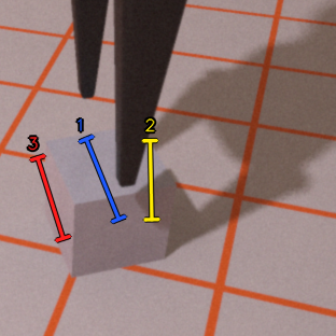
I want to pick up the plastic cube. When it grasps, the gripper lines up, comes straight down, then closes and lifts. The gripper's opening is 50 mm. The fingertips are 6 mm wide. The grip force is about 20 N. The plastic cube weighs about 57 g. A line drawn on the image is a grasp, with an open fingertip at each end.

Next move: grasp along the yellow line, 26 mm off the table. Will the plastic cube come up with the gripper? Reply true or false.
false
